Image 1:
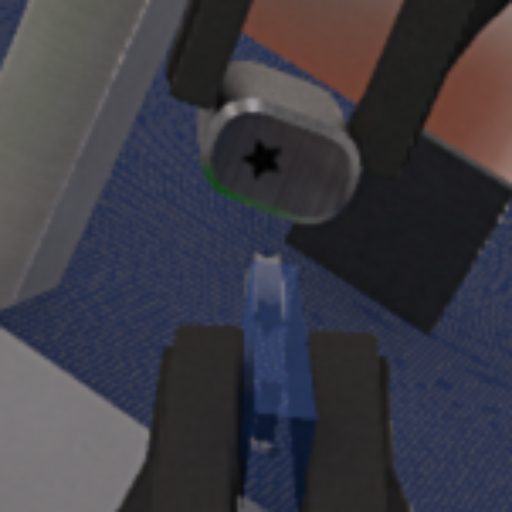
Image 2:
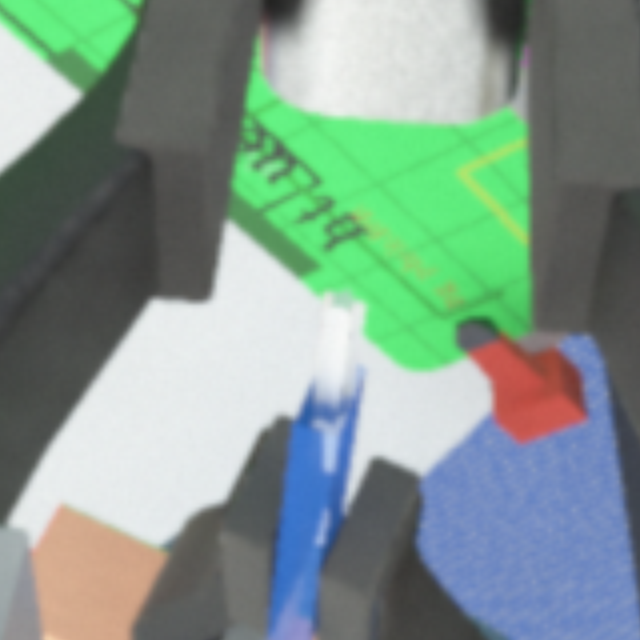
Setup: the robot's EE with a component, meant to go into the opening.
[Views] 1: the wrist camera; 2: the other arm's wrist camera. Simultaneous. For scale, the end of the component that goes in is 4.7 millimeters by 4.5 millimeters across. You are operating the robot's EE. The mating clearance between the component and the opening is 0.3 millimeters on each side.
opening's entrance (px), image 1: [263, 159]
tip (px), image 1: [265, 267]
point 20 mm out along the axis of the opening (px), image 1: [271, 200]
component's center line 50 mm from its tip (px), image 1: [275, 433]
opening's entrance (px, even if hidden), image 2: [359, 71]
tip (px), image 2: [343, 300]
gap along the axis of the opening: 36 mm
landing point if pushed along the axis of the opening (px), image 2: [359, 43]
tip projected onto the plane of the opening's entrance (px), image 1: [251, 183]

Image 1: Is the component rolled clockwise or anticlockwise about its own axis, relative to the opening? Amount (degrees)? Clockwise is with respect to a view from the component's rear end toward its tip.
anticlockwise, 13.4 degrees

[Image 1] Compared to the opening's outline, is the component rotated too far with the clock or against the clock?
against

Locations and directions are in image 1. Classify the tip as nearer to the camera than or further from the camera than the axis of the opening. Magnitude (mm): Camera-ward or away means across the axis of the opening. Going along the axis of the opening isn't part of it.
further, 3 mm

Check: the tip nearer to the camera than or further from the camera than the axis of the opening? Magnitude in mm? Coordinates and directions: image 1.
further, 3 mm

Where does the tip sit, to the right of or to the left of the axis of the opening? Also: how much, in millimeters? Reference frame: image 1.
left, 2 mm

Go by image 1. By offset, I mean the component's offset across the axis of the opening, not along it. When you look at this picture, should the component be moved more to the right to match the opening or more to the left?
right

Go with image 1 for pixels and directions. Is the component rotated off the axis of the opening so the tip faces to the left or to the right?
right

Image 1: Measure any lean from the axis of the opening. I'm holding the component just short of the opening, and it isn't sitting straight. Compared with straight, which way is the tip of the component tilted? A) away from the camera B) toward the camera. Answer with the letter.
A
